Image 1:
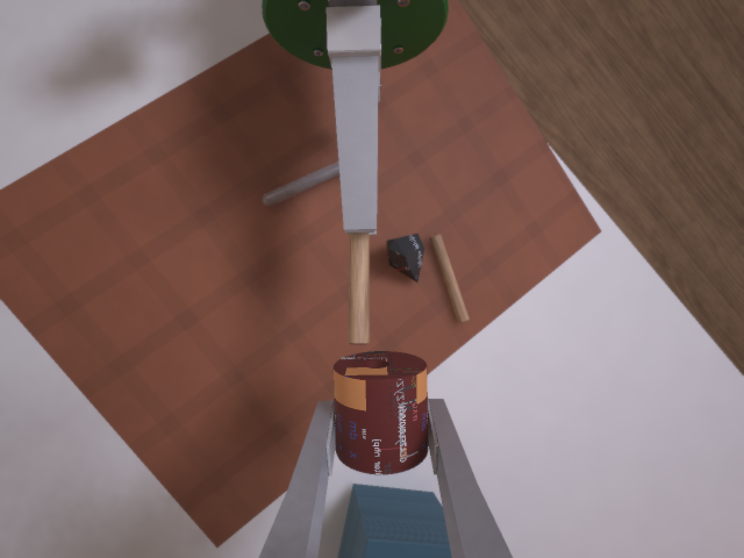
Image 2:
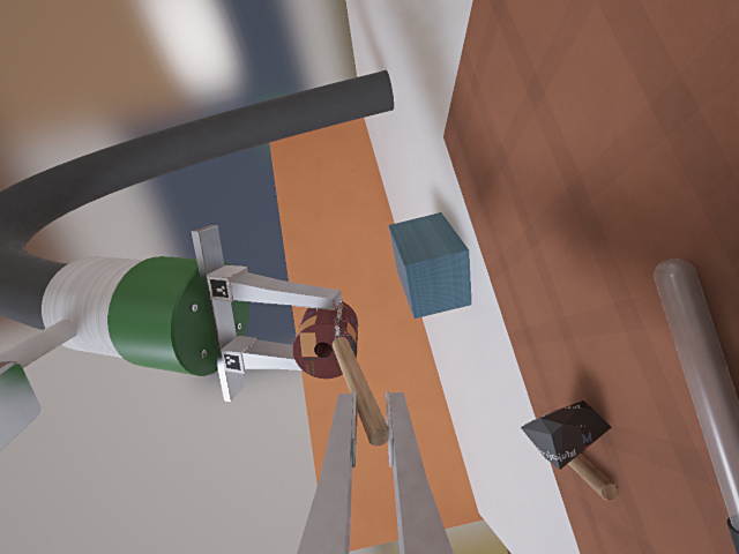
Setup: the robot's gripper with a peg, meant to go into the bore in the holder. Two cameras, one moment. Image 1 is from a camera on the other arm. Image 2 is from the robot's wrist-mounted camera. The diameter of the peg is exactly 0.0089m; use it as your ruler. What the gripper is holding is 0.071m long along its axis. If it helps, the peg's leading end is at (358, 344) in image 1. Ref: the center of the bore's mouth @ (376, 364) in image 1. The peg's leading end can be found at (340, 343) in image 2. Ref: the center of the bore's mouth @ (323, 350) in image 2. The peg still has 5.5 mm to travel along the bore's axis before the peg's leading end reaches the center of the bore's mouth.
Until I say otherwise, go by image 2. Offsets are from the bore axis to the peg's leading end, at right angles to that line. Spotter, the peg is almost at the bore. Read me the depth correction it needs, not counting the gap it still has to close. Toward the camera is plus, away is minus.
-9.4 mm
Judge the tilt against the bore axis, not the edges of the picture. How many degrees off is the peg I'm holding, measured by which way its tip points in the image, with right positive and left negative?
-16.1°
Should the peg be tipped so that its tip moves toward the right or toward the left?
Its tip should move toward the right.
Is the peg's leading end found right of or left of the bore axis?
right
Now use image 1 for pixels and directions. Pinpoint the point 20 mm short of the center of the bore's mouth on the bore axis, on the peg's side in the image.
(375, 314)
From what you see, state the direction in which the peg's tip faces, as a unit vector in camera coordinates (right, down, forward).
[0.00, 0.98, -0.21]
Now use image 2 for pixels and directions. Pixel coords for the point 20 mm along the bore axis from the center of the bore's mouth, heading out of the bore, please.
(318, 370)
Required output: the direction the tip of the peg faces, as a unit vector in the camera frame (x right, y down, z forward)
[-0.29, -0.34, 0.89]
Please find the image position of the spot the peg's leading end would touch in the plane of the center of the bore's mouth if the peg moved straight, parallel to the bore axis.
(340, 338)
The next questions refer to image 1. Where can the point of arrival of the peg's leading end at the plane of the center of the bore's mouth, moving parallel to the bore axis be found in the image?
(359, 357)
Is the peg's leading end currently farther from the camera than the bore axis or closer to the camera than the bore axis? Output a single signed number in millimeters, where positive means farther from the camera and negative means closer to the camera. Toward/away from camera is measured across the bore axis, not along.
10.9
